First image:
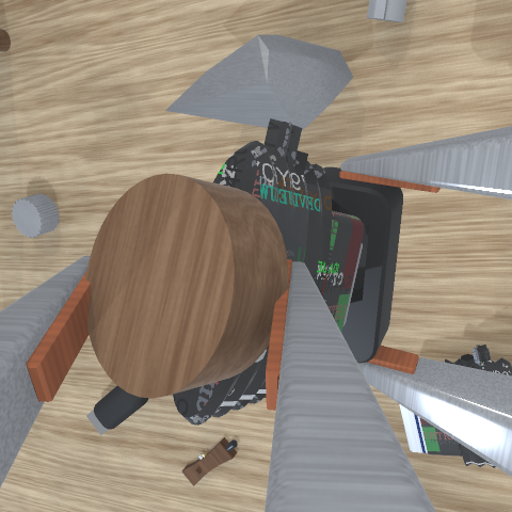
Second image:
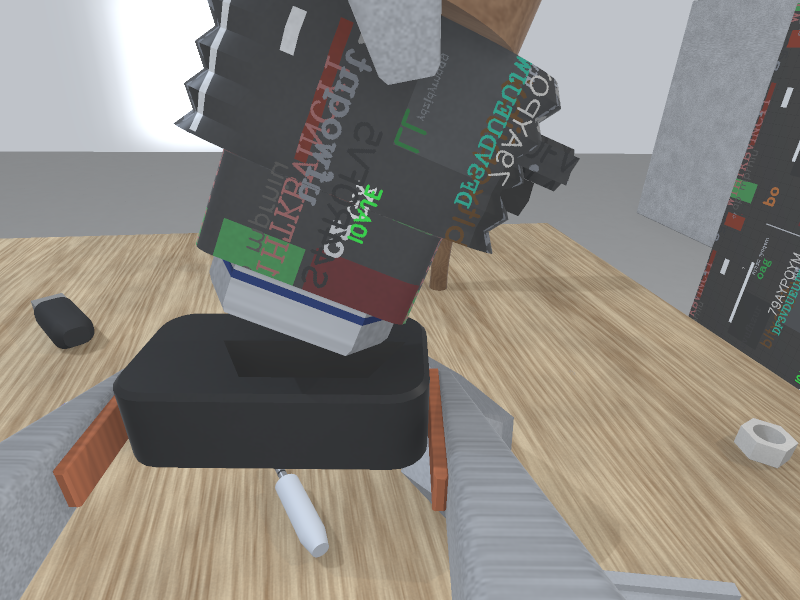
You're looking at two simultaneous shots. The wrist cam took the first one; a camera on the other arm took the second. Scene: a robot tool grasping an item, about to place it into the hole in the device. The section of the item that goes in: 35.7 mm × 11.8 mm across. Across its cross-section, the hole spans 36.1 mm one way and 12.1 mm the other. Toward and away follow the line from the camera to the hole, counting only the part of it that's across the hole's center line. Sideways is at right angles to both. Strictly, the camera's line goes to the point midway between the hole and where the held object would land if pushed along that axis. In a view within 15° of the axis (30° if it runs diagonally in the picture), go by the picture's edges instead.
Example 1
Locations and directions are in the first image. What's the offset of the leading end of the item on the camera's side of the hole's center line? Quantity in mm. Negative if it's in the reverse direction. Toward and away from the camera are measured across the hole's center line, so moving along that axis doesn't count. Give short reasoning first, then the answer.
The first image: tip at (336, 278), hole at (345, 260)
The second image: tip at (292, 322), hole at (309, 358)
Let g be the gap along the axis, d the offset away from the first image's camera, and s the offset to the right in the first image
s ≈ 1.2 mm
In the first image it looks 5.6 mm out along the axis: 0.5 g + 0.87 d - 0.01 s = 5.6
In the second image it looks 6.7 mm out along the axis: 0.84 g + 0.38 d - 0.4 s = 6.7
Solving: g = 7.6 mm, d = 2.1 mm
Answer: -2.1
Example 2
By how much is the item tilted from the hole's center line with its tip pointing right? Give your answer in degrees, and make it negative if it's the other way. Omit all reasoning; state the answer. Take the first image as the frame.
+19
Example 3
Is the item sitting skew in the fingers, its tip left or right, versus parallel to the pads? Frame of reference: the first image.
right
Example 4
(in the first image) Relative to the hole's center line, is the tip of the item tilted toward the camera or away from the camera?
away
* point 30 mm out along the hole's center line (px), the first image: (305, 309)
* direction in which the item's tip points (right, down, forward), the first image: [0.47, 0.13, 0.87]
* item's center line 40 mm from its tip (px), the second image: (373, 101)
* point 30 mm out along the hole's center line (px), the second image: (294, 200)
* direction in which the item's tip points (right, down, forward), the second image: [-0.38, 0.88, 0.27]
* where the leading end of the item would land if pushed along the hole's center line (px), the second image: (296, 357)
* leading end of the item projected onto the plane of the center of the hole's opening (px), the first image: (344, 267)
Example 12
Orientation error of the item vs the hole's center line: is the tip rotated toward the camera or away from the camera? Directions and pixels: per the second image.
toward
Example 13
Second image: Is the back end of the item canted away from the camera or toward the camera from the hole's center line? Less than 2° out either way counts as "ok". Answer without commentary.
away
